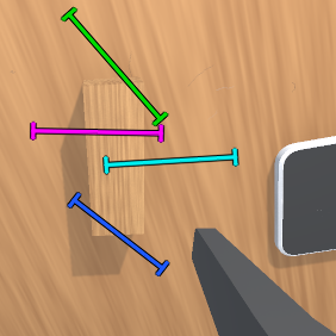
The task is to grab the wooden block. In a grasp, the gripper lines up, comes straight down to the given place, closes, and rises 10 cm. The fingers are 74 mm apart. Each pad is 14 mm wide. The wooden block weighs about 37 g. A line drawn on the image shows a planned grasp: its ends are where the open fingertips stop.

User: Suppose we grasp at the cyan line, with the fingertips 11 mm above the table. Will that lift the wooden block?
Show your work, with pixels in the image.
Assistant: Open fingertips: (106, 165) and (235, 157)
Way in: a finger hits the wooden block at (97, 182).
Answer: No.
